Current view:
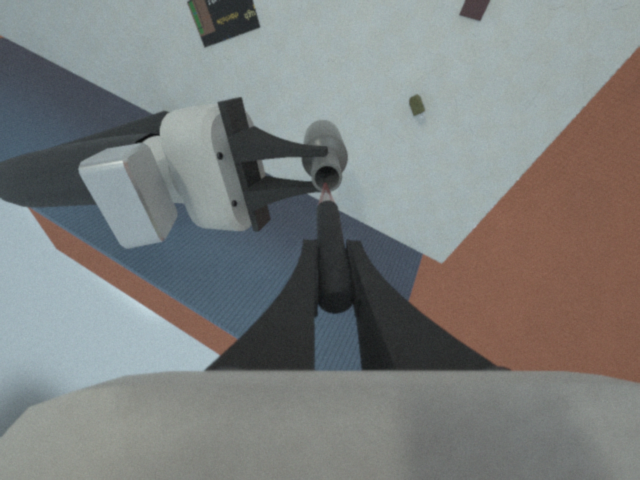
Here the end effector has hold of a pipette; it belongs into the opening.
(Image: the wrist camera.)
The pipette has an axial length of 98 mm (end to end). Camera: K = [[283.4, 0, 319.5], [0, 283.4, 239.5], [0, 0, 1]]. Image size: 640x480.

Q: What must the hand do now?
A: It's lined up and straight, so guide it straight in.
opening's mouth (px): [326, 178]
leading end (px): [325, 184]
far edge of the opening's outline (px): [328, 189]
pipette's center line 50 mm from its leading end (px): [328, 224]
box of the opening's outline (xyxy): [314, 165, 339, 189]
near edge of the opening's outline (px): [325, 165]
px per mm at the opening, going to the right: 1.6
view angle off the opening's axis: 19°
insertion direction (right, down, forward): [-0.02, -0.52, 0.86]
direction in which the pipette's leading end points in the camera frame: [-0.02, -0.52, 0.86]
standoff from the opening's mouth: 10.8 mm
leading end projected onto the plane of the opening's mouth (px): [324, 178]
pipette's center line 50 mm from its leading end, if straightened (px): [328, 224]
